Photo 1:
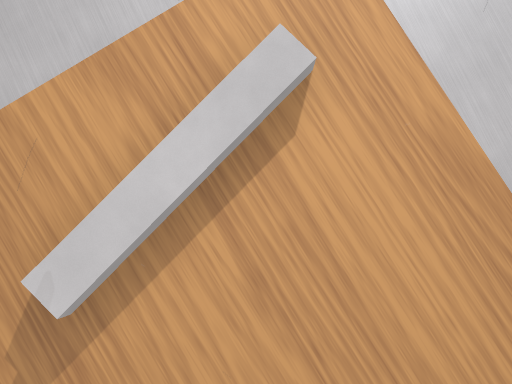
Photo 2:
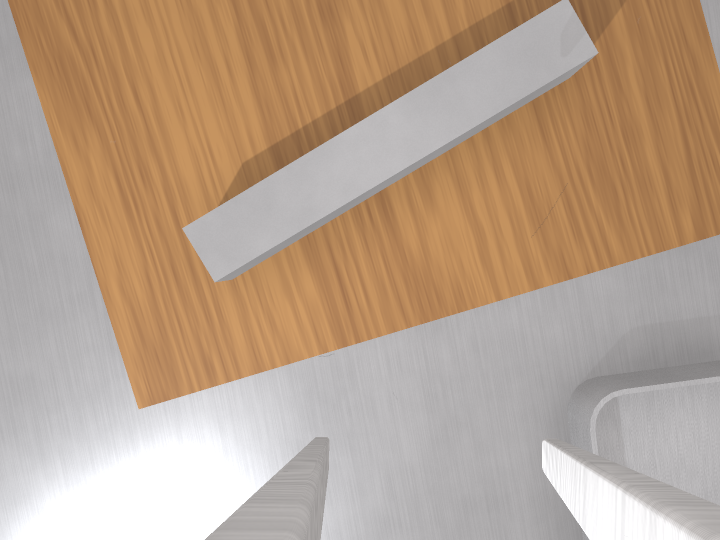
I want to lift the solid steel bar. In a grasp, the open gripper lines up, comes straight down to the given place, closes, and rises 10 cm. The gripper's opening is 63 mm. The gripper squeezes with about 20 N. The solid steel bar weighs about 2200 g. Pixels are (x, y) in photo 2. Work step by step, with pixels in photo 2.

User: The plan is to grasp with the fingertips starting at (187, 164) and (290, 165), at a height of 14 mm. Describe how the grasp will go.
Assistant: Way in: a finger hits the solid steel bar at (286, 166).
Answer: A finger hits the solid steel bar on the way in.
